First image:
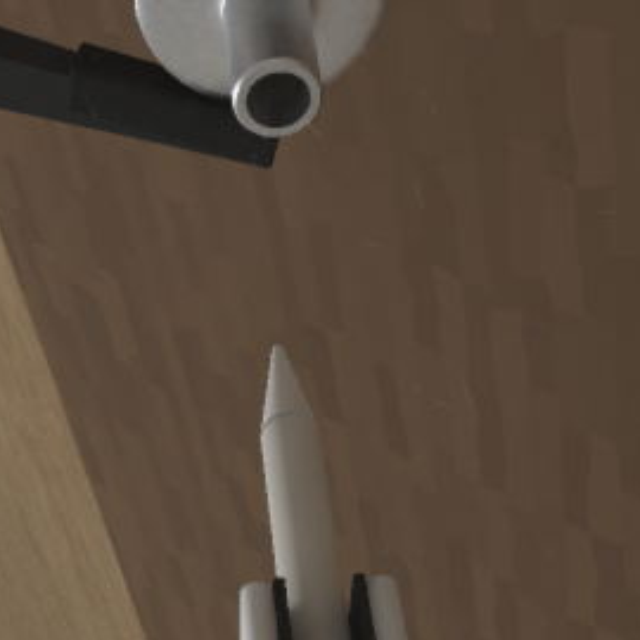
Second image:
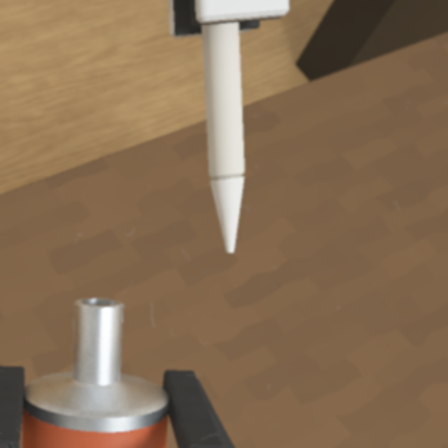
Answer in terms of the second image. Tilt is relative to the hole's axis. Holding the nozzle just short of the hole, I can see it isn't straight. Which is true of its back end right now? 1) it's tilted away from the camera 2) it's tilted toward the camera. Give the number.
2
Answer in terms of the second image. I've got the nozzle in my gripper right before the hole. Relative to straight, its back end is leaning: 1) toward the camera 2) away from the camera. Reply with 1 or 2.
1
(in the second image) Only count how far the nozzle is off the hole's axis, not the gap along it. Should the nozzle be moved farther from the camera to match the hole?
No
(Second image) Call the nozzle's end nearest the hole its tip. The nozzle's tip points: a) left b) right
b
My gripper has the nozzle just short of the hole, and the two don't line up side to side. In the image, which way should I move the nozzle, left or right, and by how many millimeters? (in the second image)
Left, 29.4 mm
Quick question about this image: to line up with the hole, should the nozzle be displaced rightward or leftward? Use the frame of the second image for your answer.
It should be displaced leftward.
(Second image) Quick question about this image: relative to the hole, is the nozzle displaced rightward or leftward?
It's displaced rightward.
